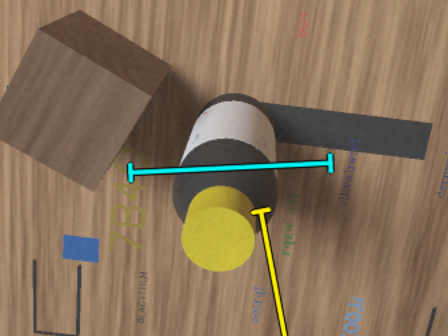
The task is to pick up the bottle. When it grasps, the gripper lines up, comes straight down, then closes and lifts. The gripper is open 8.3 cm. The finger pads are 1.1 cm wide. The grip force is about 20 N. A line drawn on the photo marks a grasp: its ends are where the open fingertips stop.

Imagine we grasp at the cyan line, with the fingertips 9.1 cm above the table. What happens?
It slips out as the fingers close.
